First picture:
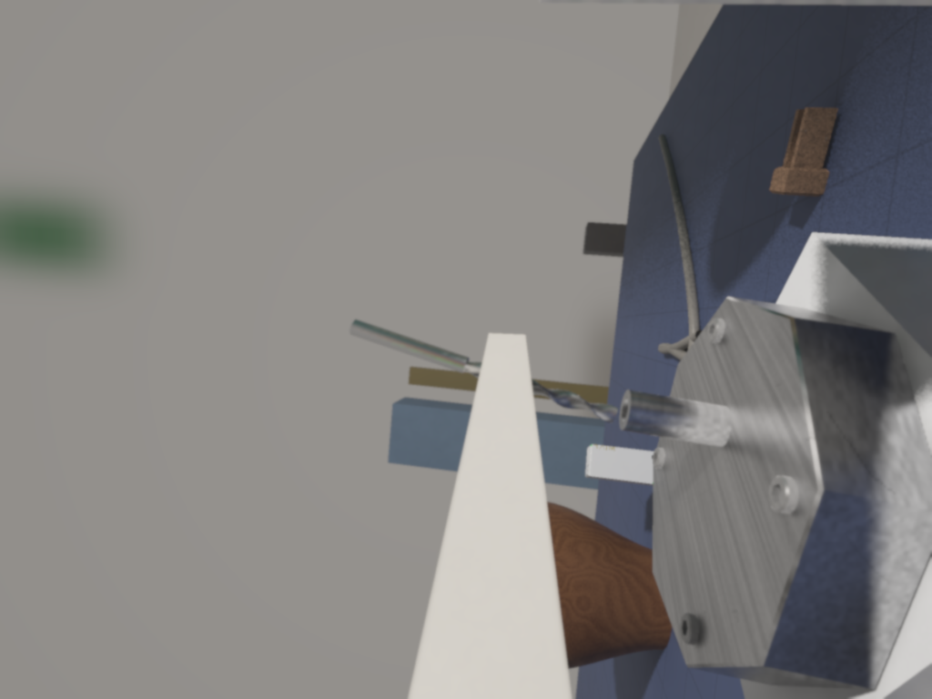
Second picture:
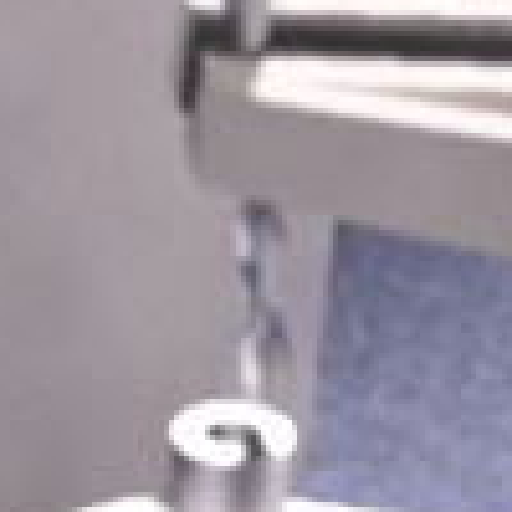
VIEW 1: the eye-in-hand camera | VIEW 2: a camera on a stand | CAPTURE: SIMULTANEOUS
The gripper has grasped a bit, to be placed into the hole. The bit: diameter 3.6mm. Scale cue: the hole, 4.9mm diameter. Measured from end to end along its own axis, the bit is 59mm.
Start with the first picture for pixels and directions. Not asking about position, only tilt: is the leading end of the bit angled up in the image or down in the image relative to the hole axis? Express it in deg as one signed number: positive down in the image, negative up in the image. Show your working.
Leading end at (614, 415)
50 mm back along its center line: (389, 339)
If it were straight, that would be at (380, 374)
The difference has a component of 36.3 px up in the image
At about 4.67 px/mm, that's 36.3 / 4.67 = 7.8 mm
Its rear end leans asin(7.8 / 50) = 9° that way, so its leading end points down in the image
So: 9
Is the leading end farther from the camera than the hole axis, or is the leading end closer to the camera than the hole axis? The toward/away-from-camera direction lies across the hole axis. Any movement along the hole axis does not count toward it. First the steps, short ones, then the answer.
The first picture: leading end at (614, 415), hole at (624, 409)
The second picture: leading end at (267, 405), hole at (233, 433)
Let g be the gap along the axis, d the offset away from the first picture's camera, and s the offset downward in the first picture
s ≈ 1.6 mm
In the first picture it looks 1.8 mm out along the axis: 0.97 g + 0.22 d = 1.8
In the second picture it looks 2.3 mm across the axis (right is positive): -0.6 d + 0.8 s = 2.3
Solving: g = 2.2 mm, d = -1.7 mm
So: Closer
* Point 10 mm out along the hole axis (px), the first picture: (577, 401)
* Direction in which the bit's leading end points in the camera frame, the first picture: [0.94, 0.32, -0.09]
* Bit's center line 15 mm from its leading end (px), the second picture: (257, 207)
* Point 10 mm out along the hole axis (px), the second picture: (242, 308)
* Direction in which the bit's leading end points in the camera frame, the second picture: [0.11, 0.89, 0.43]
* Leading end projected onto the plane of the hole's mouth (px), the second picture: (265, 432)
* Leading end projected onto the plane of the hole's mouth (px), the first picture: (625, 417)
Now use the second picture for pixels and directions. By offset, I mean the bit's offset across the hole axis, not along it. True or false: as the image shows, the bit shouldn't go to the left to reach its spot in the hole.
False
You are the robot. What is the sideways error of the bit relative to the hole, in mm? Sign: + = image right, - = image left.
+2.3 mm
